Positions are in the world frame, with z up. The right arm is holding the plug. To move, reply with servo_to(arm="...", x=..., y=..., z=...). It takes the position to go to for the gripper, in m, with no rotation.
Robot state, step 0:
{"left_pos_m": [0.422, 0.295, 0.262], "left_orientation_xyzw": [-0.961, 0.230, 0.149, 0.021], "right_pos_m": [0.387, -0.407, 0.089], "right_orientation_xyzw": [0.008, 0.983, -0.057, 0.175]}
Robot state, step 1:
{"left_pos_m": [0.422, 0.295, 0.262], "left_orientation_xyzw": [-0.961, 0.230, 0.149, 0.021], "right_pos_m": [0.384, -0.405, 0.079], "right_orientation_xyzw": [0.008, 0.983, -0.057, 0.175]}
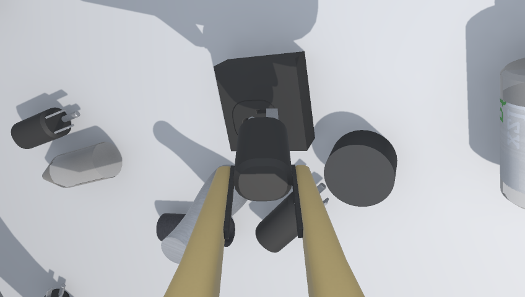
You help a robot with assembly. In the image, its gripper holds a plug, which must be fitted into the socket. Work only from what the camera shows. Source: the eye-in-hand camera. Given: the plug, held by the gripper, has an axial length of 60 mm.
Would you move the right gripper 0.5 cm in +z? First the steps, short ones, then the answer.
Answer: Now at [0.384, -0.405, 0.079]
Move by [0.000, 0.000, 0.005]
x: 0.384 + 0.000 = 0.384
y: -0.405 + 0.000 = -0.405
z: 0.079 + 0.005 = 0.084
So: servo_to(arm="right", x=0.384, y=-0.405, z=0.084)

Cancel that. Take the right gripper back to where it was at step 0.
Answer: servo_to(arm="right", x=0.387, y=-0.407, z=0.089)

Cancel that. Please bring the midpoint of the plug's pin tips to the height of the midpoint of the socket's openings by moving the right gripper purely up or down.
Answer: servo_to(arm="right", x=0.384, y=-0.405, z=0.064)
